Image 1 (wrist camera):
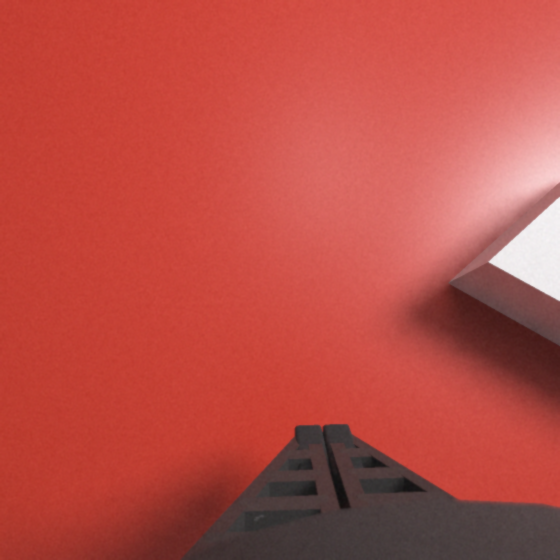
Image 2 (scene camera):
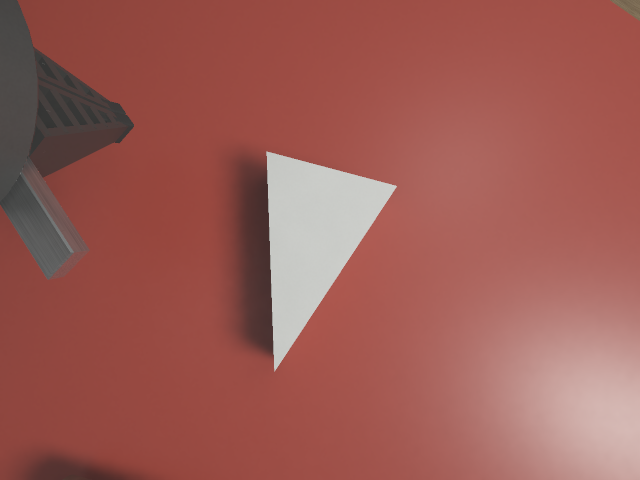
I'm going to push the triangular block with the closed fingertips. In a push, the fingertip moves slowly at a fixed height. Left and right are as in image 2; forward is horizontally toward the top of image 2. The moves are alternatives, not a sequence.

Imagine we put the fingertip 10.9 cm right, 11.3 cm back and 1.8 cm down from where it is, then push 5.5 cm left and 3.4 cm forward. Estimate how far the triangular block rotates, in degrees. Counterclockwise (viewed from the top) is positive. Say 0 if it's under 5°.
-42

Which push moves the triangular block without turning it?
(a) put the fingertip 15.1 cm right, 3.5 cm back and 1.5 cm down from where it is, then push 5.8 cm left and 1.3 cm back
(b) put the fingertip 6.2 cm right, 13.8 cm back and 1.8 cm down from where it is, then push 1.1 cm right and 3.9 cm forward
(b)

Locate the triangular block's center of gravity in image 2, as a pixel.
(313, 237)

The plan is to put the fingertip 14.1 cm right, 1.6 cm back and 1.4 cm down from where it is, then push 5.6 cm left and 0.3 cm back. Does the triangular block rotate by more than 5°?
Yes

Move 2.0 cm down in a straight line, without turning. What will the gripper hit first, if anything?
Nothing

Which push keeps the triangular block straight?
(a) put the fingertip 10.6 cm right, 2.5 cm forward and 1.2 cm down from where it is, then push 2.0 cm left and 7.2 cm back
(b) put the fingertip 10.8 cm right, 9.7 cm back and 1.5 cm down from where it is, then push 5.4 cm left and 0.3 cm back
(a)
